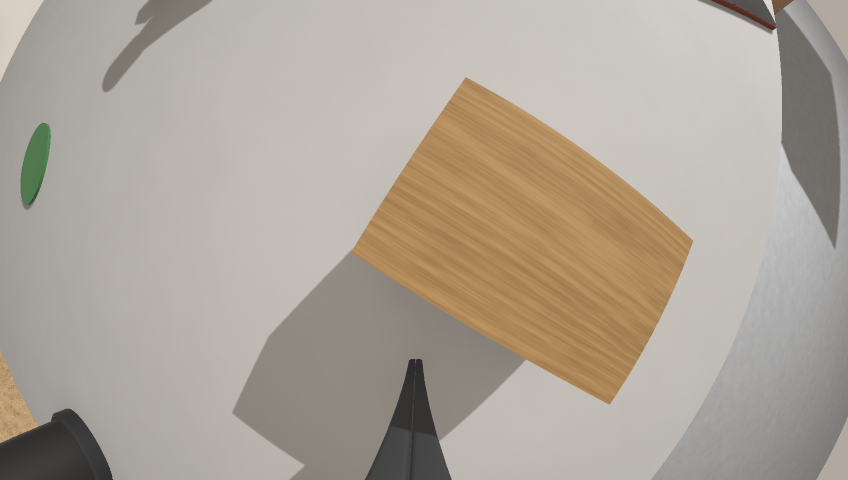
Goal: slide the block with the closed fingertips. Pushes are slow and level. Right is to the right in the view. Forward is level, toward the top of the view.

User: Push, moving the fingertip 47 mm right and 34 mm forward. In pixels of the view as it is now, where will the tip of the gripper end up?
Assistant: (520, 289)

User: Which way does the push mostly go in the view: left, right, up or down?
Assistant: right

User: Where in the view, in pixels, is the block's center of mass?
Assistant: (517, 249)

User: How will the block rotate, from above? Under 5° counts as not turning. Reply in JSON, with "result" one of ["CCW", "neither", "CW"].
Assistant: {"result": "CCW"}
